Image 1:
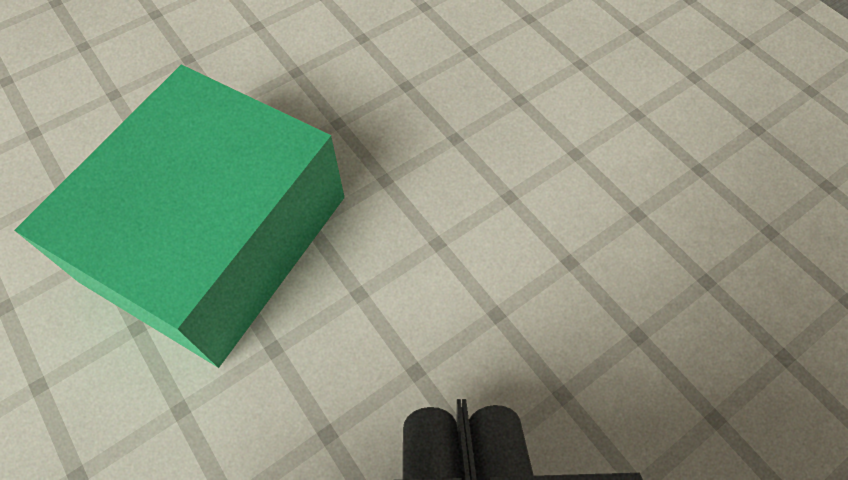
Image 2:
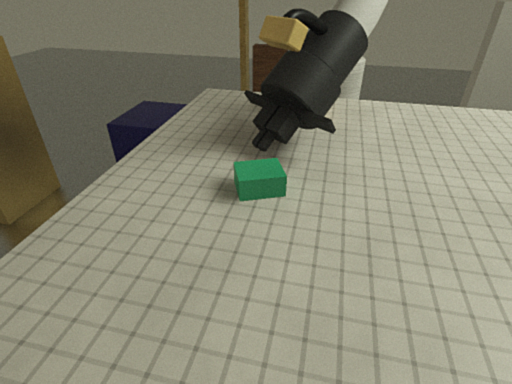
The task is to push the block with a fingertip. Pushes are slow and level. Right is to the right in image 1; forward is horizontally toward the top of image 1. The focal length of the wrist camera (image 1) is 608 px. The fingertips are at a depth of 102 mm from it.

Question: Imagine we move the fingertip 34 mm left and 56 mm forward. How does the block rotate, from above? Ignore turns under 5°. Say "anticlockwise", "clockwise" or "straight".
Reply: anticlockwise
